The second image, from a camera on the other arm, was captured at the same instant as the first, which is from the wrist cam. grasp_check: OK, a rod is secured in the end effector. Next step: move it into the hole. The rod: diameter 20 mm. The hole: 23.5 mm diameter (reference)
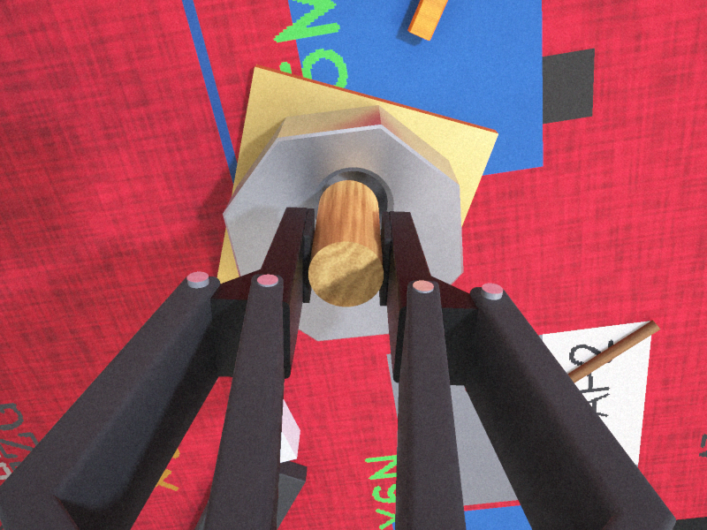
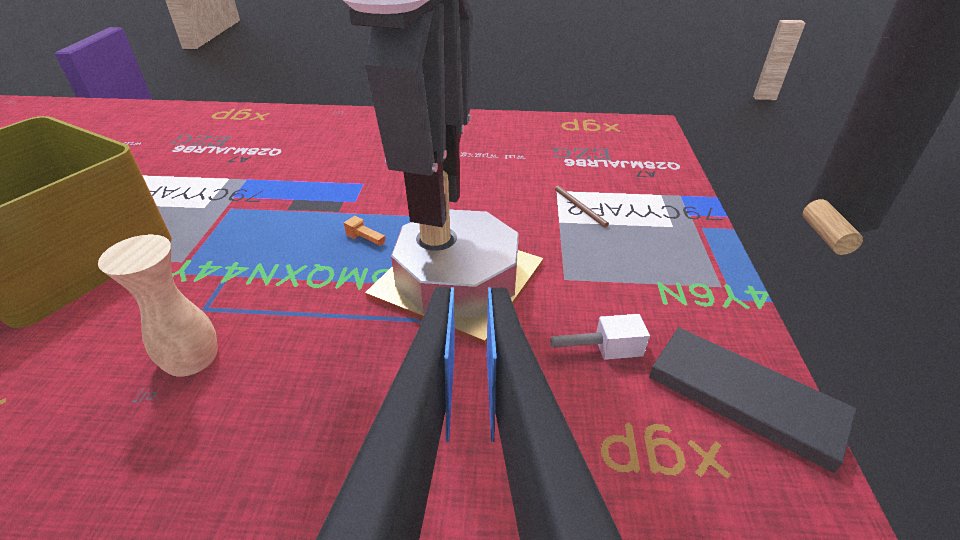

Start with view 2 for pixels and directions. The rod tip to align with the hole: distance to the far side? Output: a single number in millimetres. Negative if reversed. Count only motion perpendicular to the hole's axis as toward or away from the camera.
1.5

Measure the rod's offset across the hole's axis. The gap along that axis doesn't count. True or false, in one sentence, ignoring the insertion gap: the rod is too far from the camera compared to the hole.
False, it is not too far from the camera.
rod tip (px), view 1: [348, 208]
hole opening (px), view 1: [353, 206]
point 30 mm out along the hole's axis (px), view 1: [352, 246]
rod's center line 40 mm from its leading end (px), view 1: [346, 266]
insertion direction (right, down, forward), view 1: [0.01, -0.48, 0.88]
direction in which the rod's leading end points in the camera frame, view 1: [0.01, -0.48, 0.88]
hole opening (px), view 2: [436, 238]
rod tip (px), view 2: [435, 236]
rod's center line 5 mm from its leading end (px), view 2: [435, 230]
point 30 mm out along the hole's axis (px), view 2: [434, 199]
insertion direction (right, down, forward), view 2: [0.00, 0.77, 0.64]
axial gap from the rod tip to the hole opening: 2.4 mm
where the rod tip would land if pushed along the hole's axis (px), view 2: [435, 239]
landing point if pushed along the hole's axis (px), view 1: [348, 205]

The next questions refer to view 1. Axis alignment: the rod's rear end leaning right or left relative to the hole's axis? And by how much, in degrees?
0°
